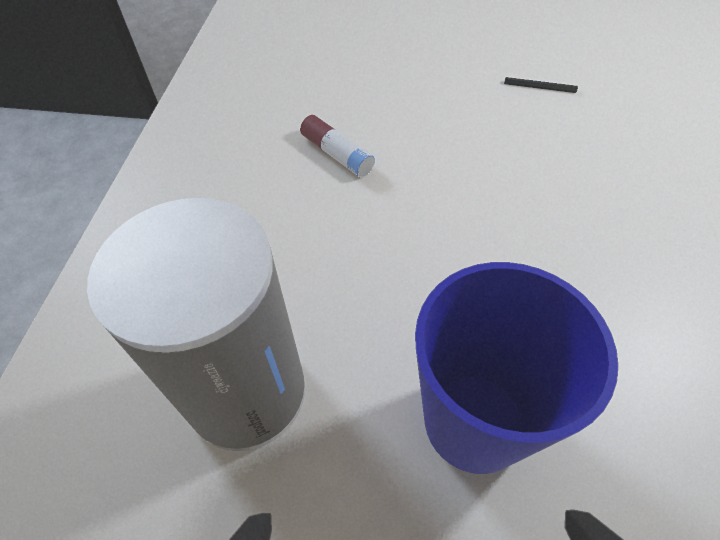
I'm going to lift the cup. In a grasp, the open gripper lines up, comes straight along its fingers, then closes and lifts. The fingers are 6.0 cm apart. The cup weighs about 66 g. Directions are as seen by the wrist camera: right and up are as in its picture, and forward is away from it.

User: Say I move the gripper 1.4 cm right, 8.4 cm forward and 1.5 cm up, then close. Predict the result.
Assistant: The fingers miss it, and close on air.
